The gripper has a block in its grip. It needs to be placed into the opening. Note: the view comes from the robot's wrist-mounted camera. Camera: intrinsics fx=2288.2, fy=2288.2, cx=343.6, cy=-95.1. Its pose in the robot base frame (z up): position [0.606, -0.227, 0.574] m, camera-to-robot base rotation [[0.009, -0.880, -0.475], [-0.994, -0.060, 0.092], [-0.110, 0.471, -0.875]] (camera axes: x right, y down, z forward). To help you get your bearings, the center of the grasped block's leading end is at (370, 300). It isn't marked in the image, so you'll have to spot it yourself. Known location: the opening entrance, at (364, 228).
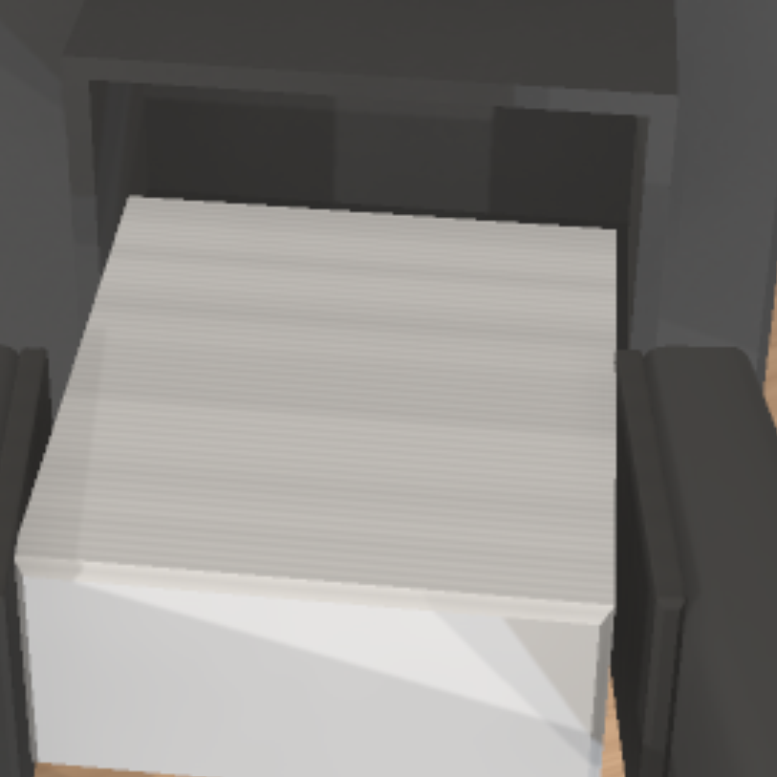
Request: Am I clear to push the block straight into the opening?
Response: Yes. It's lined up and straight, so slide it straight in.

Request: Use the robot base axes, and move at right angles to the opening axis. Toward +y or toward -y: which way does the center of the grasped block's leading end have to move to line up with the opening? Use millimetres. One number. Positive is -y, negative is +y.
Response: -1.1

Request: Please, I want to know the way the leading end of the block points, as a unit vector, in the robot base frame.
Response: [0.00, 0.00, -1.00]

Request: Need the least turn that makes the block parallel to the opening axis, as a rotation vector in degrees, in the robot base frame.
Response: [0, 0, 0]

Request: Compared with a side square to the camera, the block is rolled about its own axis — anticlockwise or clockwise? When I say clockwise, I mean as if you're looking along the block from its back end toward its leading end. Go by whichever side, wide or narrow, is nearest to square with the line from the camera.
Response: Anticlockwise

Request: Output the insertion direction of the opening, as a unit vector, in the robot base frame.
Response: [0.00, 0.00, -1.00]
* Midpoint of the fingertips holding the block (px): (330, 462)
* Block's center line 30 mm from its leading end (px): (309, 688)
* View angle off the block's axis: 38 degrees
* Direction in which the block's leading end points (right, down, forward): [0.11, -0.47, 0.88]
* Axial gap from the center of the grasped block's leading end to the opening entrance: 7.3 mm
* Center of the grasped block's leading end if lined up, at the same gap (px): (351, 300)
